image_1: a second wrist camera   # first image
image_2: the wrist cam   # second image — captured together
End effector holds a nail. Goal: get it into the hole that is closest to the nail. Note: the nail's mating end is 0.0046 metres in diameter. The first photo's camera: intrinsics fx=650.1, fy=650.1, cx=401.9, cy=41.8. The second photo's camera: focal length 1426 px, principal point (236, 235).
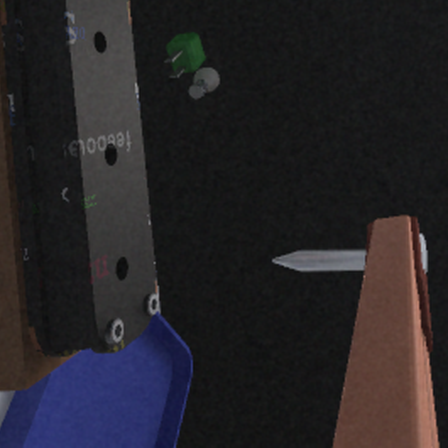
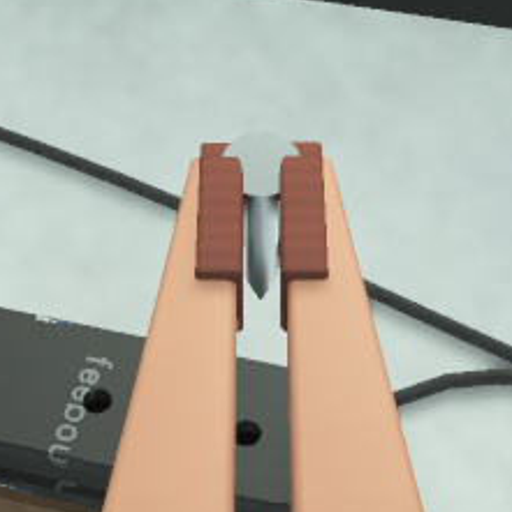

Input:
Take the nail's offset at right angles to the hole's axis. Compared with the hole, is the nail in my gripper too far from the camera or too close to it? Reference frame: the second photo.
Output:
It's too far from the camera.
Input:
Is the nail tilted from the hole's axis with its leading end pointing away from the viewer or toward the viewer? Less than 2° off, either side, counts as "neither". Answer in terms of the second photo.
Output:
away
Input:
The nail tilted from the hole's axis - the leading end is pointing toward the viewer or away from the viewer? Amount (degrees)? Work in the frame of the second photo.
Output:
away, 8°
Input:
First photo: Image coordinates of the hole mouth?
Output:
(122, 268)
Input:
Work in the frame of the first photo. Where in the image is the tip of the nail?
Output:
(273, 260)
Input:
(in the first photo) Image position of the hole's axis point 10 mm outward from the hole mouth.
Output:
(164, 264)
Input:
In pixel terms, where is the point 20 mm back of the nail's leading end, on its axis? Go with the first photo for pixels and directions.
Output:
(358, 259)
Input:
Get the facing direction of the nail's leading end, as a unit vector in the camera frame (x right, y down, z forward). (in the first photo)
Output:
[-0.97, 0.09, 0.24]
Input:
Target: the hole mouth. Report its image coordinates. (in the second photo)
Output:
(246, 433)
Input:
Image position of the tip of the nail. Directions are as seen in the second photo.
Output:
(260, 297)
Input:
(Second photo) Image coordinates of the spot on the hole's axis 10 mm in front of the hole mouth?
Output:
(245, 399)
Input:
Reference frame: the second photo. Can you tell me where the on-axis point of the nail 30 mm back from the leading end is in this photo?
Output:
(261, 181)
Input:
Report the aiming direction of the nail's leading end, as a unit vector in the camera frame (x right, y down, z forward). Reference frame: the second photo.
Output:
[0.01, 0.54, 0.84]
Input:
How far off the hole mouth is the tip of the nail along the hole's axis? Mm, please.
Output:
34 mm
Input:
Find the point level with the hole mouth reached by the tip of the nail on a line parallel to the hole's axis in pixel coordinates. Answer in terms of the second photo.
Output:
(259, 425)
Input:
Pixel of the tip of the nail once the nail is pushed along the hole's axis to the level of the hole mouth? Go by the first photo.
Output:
(127, 274)
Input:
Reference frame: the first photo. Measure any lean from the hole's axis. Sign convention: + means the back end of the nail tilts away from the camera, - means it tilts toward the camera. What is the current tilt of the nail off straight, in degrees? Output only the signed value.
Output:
-7
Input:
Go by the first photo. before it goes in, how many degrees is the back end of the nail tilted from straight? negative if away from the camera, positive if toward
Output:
+7°
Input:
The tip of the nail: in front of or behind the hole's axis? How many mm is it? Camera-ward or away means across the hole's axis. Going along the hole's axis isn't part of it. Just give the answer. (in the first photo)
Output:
behind, 2 mm
